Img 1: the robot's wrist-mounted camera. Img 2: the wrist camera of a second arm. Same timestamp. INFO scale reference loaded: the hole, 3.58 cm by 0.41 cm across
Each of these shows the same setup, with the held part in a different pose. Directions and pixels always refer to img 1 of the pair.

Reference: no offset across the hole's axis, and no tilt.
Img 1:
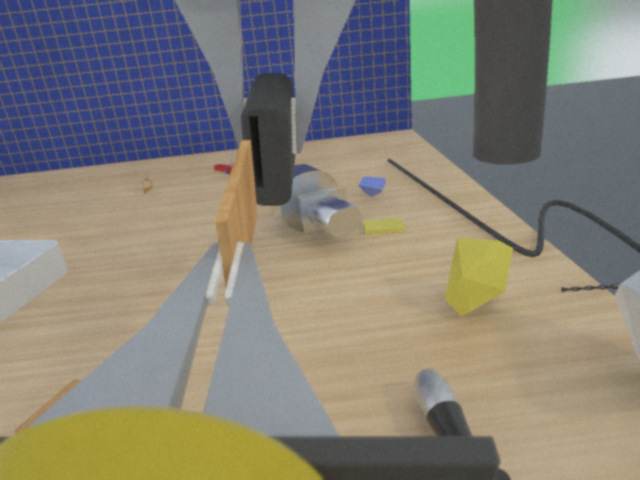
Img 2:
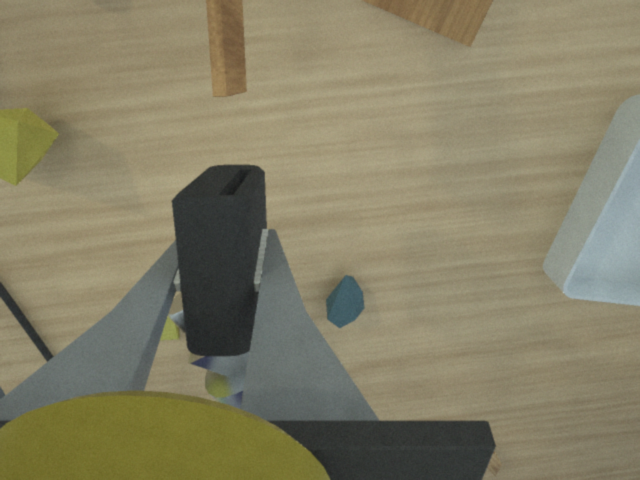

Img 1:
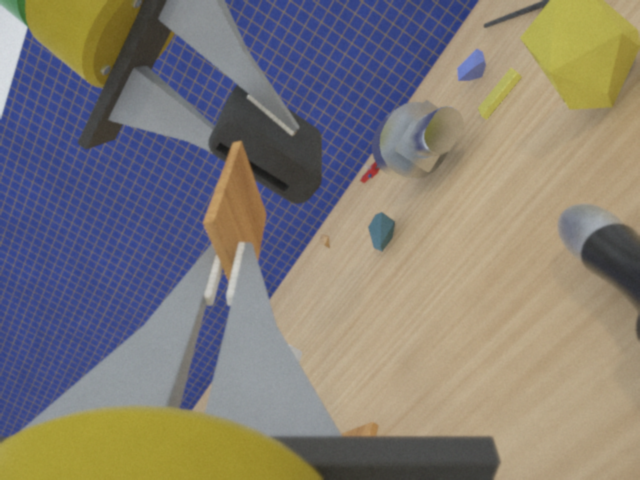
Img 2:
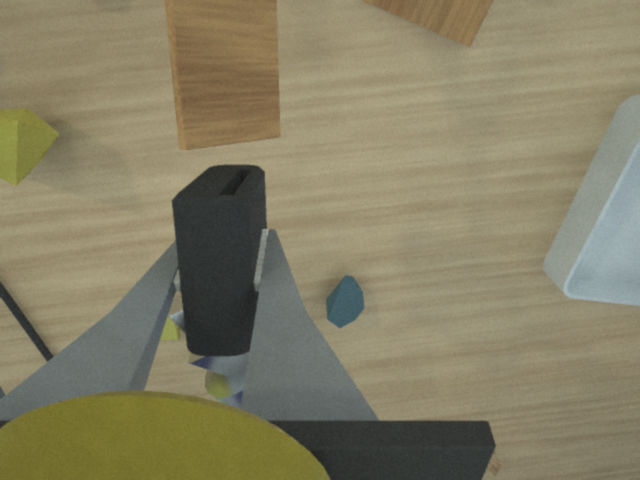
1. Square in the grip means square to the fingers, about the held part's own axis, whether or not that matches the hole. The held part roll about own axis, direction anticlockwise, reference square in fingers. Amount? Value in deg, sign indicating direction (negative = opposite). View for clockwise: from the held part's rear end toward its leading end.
+12
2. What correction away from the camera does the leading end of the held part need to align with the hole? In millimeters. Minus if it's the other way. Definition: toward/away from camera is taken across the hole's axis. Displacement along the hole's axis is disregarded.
+0.2
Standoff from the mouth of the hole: 11.4 mm

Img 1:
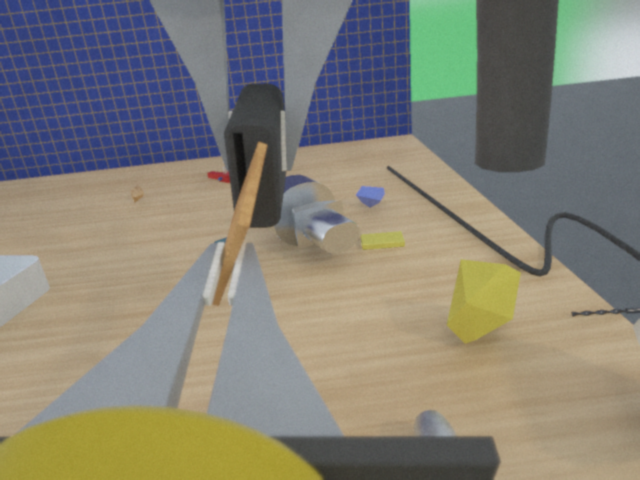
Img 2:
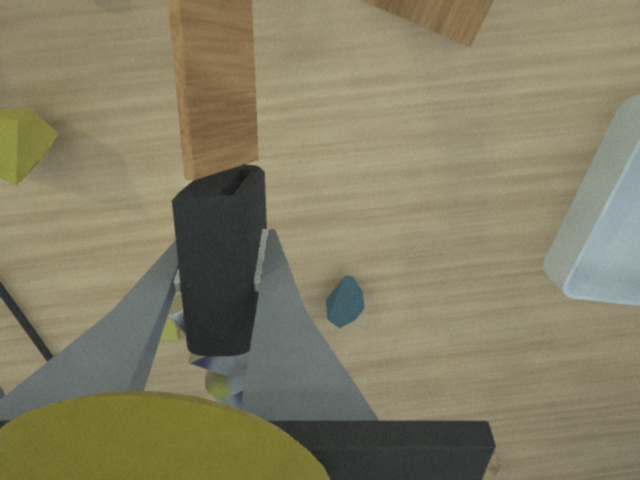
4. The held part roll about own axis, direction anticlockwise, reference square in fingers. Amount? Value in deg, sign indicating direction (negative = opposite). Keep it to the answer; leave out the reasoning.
-22
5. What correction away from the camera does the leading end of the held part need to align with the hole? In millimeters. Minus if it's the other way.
-0.4
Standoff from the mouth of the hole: 3.4 mm

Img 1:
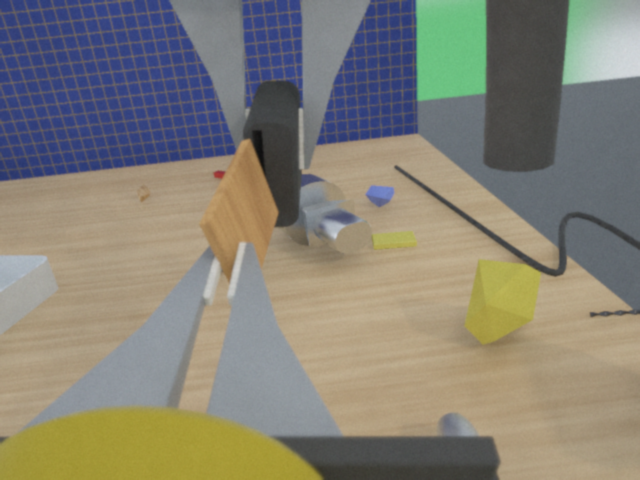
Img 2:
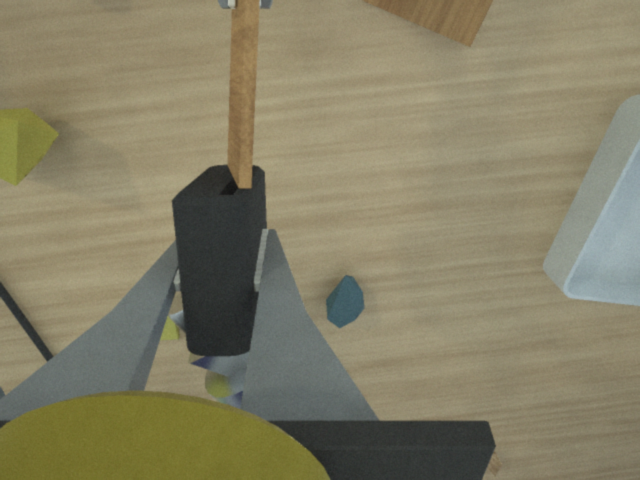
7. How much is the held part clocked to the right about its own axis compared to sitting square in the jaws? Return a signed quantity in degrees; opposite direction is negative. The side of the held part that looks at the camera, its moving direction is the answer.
-15
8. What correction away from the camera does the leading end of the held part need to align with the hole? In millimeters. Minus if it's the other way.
-2.8
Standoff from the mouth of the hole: 0.9 mm

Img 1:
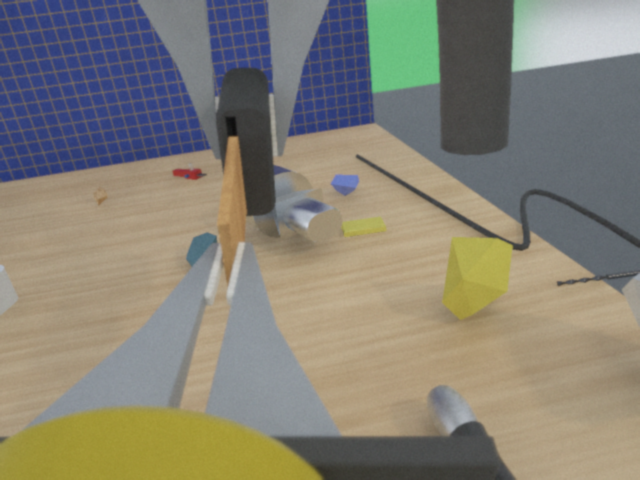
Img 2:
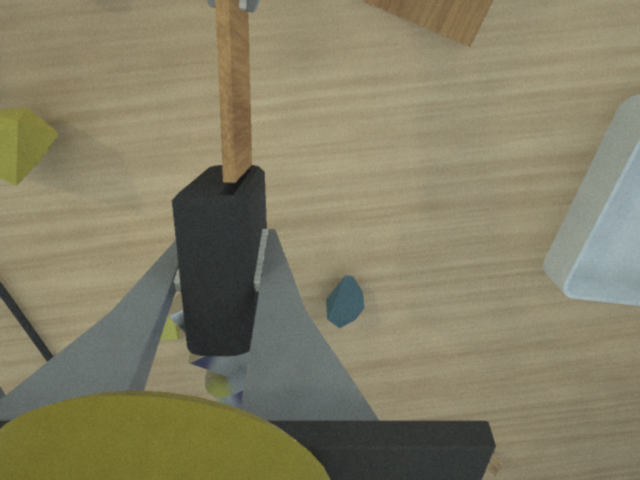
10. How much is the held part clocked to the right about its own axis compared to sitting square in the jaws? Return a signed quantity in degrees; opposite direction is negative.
0
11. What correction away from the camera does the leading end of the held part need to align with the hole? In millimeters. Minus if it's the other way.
-7.2
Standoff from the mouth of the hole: 1.0 mm
